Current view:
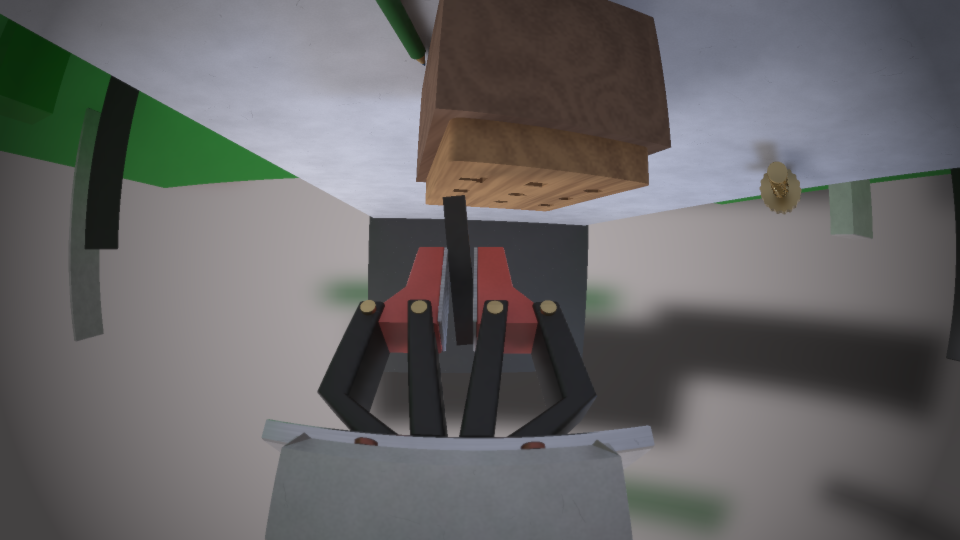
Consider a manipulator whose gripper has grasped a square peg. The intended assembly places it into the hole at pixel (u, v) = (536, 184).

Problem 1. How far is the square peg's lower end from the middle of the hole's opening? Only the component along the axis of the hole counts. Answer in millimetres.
8.6 mm
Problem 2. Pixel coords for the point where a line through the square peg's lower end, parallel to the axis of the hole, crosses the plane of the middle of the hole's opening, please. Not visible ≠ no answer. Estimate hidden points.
(455, 173)
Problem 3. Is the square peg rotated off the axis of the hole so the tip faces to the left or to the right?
Left
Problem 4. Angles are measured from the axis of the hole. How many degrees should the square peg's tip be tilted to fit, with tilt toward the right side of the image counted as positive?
6°
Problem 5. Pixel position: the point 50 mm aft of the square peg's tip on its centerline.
(467, 338)
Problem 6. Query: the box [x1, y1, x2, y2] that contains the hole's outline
[524, 182, 549, 187]
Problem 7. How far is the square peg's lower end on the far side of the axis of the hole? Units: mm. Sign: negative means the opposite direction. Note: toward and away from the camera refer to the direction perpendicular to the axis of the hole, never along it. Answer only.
-17.3
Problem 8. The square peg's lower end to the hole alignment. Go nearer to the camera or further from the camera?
Further
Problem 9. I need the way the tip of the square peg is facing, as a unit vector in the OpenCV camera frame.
[-0.09, -0.99, -0.09]
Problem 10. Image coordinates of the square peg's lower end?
(454, 197)
